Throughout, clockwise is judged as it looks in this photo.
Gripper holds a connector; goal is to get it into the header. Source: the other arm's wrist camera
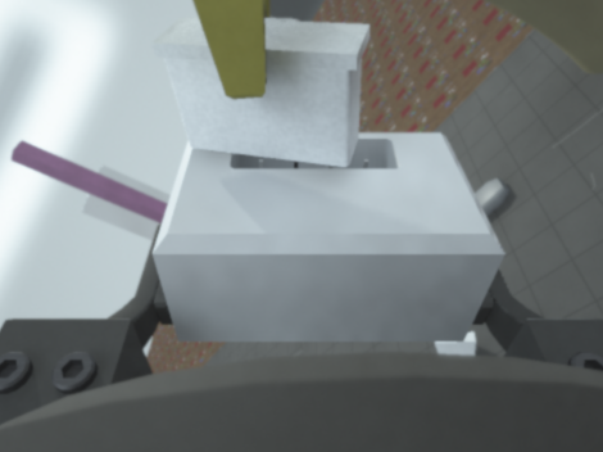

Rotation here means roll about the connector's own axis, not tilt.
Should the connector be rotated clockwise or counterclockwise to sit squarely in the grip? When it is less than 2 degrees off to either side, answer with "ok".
counterclockwise

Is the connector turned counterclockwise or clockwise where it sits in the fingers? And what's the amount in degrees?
clockwise, 17 degrees
